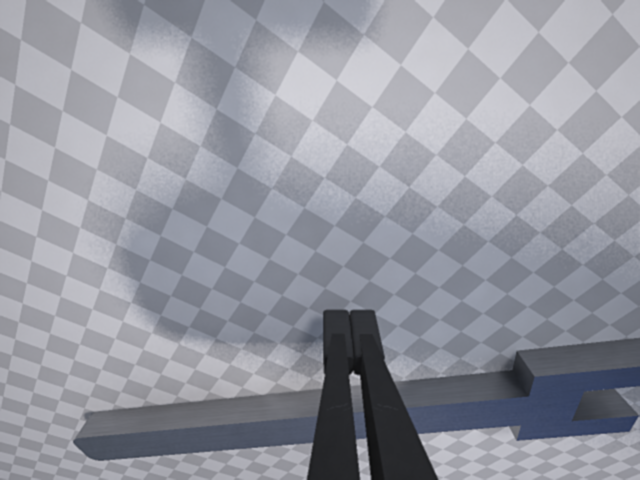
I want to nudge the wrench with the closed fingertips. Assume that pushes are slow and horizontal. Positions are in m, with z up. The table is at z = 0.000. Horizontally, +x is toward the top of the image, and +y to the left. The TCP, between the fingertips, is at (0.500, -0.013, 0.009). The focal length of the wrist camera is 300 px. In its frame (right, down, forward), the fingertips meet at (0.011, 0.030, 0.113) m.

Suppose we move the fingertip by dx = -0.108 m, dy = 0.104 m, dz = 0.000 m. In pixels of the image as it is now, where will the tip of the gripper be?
(151, 462)

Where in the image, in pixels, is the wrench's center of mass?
(366, 411)

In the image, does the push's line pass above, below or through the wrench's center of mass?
Above it

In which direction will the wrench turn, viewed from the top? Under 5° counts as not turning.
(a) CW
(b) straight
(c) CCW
c
